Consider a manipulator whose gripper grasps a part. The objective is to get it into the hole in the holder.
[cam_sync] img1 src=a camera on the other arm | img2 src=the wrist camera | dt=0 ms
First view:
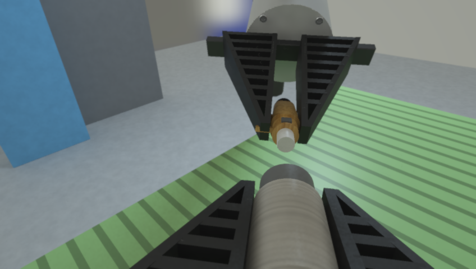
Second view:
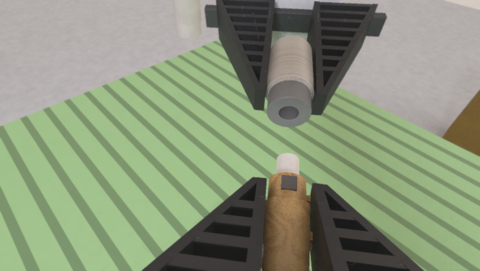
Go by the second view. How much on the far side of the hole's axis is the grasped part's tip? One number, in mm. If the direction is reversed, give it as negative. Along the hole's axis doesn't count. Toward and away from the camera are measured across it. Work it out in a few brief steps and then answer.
The second view: tip at (287, 159), hole at (288, 113)
The first view: tip at (285, 144), hole at (286, 186)
Let g be the gap along the axis, d the offset away from the second view's camera, and s the offset to the right in the second view
s ≈ 0.2 mm
In the second view it looks 16.8 mm out along the axis: 0.72 g + 0.69 d = 16.8
In the first view it looks 18.1 mm out along the axis: 0.57 g - 0.79 d + 0.2 s = 18.1
Solving: g = 26.7 mm, d = -3.6 mm
So: -3.6
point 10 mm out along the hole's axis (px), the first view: (285, 171)
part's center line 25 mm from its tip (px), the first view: (284, 123)
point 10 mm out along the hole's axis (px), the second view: (288, 130)
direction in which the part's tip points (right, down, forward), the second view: [0.14, -0.78, 0.61]
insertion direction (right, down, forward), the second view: [0.14, -0.78, 0.61]
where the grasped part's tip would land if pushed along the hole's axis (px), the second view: (289, 107)
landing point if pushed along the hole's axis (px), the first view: (287, 178)
